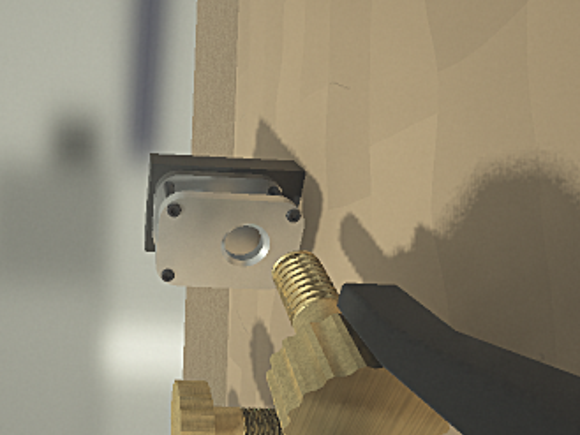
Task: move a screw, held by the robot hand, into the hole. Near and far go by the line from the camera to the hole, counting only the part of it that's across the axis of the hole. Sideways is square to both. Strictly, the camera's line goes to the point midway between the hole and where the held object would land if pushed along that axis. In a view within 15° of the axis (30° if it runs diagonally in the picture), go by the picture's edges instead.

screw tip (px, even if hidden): (295, 268)
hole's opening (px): (245, 245)
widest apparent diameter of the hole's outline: 40 px
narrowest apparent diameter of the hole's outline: 34 px
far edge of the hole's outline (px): (253, 260)
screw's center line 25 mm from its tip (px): (323, 325)
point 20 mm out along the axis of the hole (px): (257, 270)
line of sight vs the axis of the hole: 31 deg
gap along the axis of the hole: 38.9 mm
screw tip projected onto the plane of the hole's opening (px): (263, 219)
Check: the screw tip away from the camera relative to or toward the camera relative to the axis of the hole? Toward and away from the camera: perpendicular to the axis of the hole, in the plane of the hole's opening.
toward
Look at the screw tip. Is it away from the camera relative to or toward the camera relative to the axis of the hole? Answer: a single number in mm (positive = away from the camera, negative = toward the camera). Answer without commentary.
-6.8
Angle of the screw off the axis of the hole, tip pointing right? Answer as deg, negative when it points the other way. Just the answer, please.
4
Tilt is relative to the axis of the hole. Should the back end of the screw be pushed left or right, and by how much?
Right, 4°
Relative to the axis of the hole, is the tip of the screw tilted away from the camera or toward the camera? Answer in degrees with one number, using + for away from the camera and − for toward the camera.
-7
